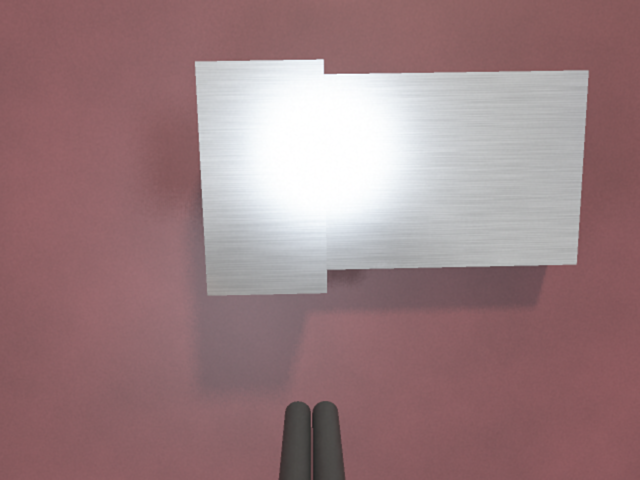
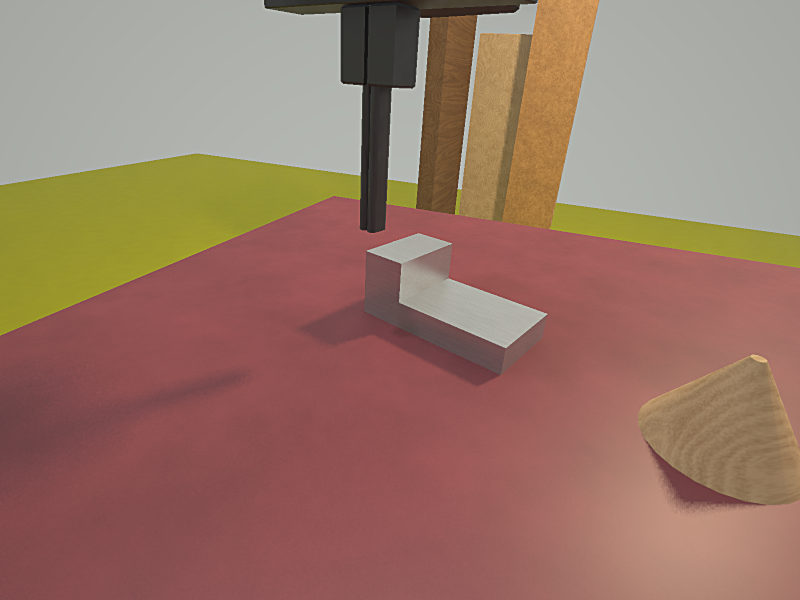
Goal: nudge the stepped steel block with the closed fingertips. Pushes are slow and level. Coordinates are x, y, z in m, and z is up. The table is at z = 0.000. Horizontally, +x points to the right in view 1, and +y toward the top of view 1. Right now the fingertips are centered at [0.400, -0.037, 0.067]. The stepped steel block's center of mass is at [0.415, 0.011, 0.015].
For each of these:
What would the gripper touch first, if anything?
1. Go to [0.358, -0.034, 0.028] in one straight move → Nothing
